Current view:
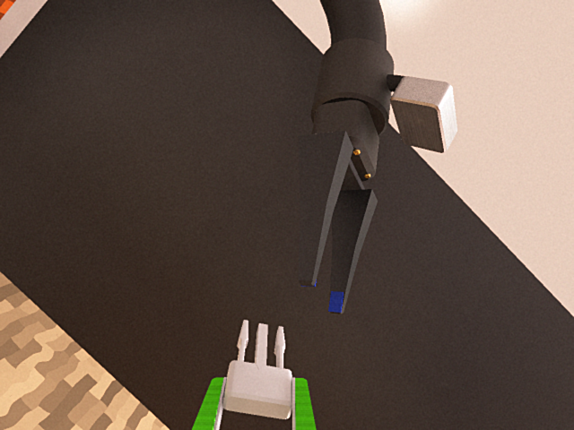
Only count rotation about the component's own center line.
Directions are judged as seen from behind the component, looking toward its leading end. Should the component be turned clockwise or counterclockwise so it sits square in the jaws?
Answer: Counterclockwise
